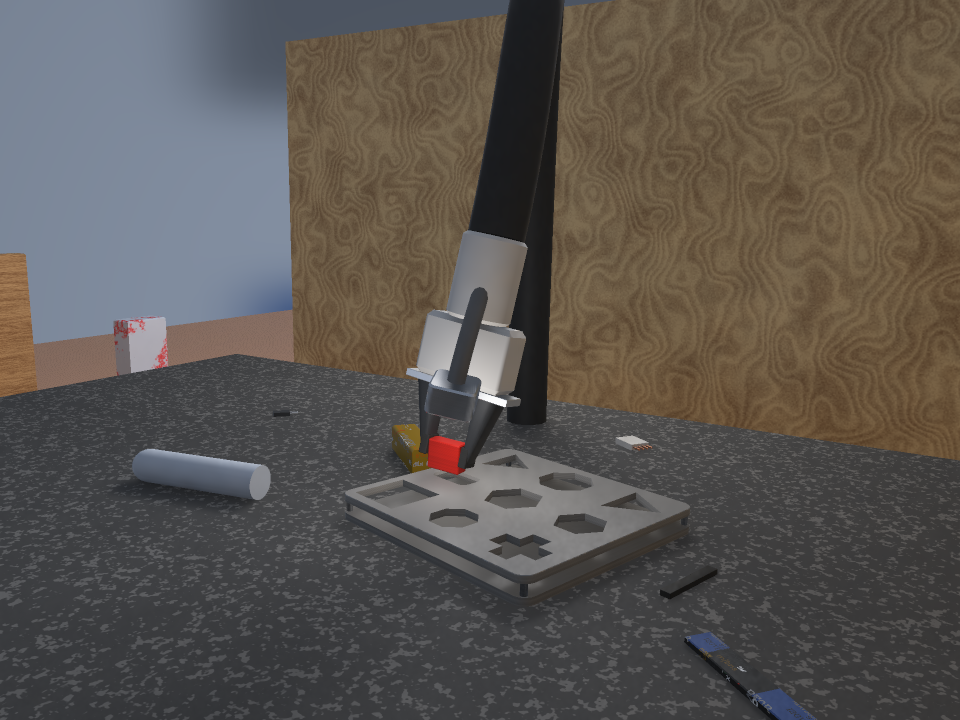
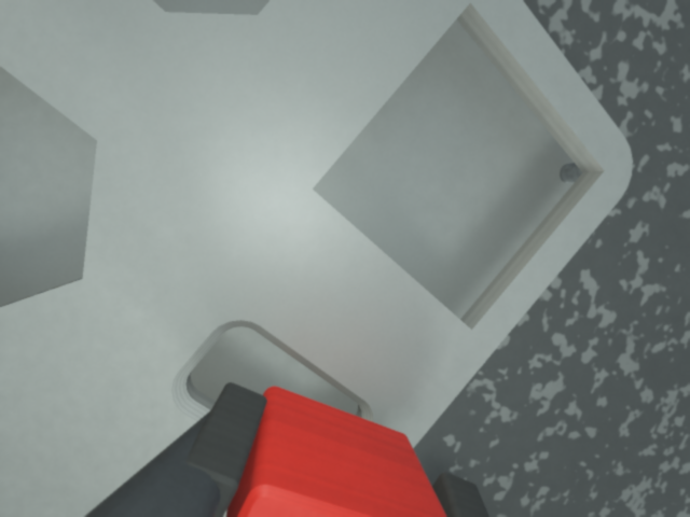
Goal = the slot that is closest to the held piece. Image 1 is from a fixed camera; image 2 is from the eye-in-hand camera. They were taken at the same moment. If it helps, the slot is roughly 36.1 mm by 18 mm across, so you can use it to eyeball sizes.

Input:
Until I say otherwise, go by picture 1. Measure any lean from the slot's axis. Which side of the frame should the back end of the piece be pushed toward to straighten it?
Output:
Left
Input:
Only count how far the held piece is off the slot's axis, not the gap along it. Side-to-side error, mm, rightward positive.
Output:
-8.5 mm
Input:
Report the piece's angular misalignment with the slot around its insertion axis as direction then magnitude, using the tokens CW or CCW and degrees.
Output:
CCW 15
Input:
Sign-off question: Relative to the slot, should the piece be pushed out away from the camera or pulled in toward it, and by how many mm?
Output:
In toward the camera, 5.7 mm
